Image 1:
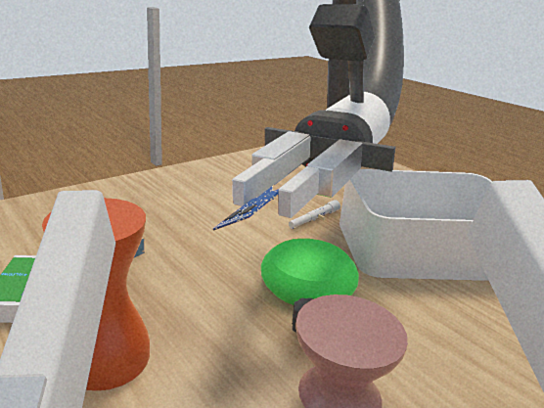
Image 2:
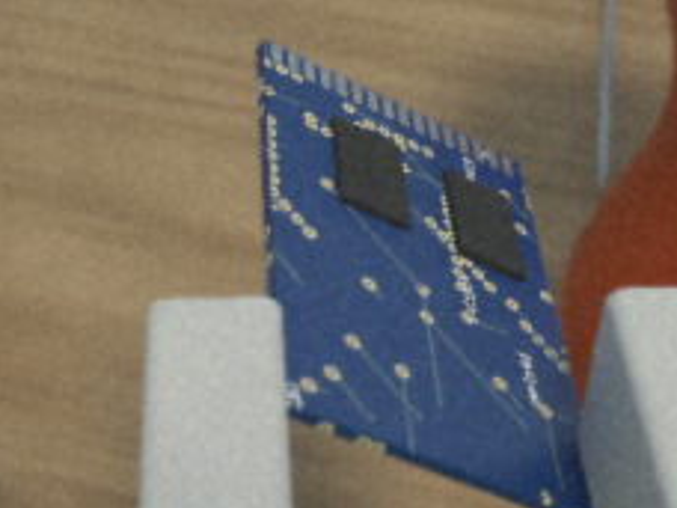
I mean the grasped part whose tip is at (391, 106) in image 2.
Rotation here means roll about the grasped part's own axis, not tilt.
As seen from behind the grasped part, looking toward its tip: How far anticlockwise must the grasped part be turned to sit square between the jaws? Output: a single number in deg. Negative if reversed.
31
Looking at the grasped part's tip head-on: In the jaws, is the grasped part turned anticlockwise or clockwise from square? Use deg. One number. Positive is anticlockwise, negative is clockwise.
31
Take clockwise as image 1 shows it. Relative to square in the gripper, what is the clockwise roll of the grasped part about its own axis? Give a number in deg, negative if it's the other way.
-31
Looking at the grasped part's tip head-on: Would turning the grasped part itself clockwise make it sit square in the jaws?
Yes
